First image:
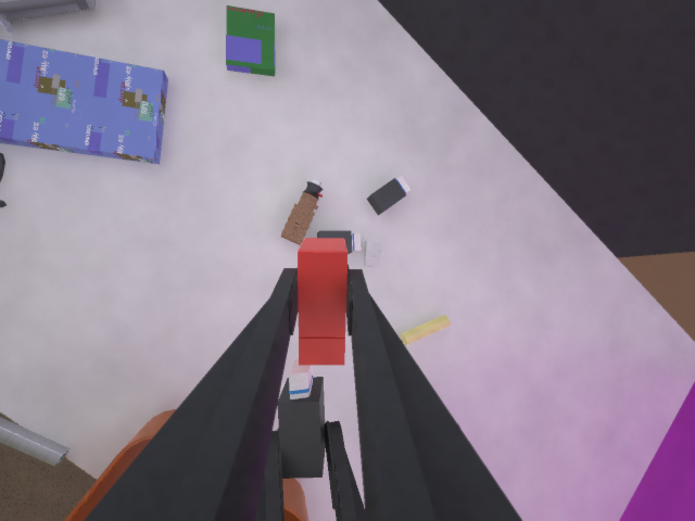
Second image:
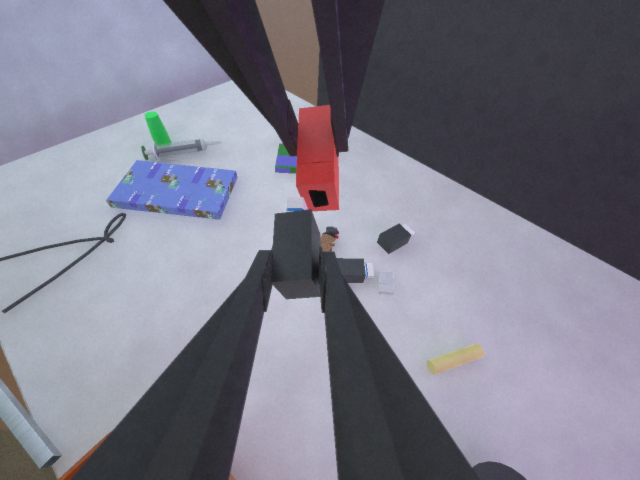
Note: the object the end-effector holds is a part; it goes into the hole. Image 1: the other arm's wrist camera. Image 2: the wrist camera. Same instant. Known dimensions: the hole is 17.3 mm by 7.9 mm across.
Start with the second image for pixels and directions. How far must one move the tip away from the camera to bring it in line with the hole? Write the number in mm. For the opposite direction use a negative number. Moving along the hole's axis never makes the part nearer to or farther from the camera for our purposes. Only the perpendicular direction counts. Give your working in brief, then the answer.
The second image: tip at (299, 206), hole at (319, 198)
The first image: tip at (301, 365), hole at (322, 347)
Let g be the gap along the axis, d the offset away from the second image's camera, and s the offset to the right in the second image
s ≈ -9.2 mm
In the second image it looks 3.6 mm out along the axis: 0.88 g + 0.47 d + 0.02 s = 3.6
In the first image it looks 7.0 mm out along the axis: 0.88 g - 0.47 d - 0.08 s = 7.0
Solving: g = 5.7 mm, d = -2.6 mm
Answer: 2.6
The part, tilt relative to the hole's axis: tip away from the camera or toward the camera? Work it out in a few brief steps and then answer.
Tip at (299, 206)
30 mm back along its center line: (298, 266)
If it were straight, that would be at (297, 270)
The difference has a component of 2.9 px toward the camera
At about 0.61 px/mm, that's 2.9 / 0.61 = 4.8 mm
Its back end leans asin(4.8 / 30) = 9° that way, so its tip points away from the camera
Answer: away
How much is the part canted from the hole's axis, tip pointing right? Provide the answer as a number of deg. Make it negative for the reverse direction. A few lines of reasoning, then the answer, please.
Tip at (299, 206)
30 mm back along its center line: (298, 266)
If it were straight, that would be at (297, 270)
The difference has a component of 1.4 px right
At about 2.39 px/mm, that's 1.4 / 2.39 = 0.6 mm
Its back end leans asin(0.6 / 30) = 1° that way, so its tip points left
Answer: -1
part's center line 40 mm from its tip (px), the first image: (305, 458)
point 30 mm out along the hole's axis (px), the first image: (322, 409)
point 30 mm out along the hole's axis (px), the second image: (318, 259)
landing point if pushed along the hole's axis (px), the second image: (299, 195)
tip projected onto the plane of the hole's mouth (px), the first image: (300, 352)
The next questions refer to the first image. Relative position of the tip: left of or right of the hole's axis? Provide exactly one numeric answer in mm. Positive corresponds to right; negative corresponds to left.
-8.8
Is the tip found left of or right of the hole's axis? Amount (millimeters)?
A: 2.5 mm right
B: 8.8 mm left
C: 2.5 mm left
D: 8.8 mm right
B
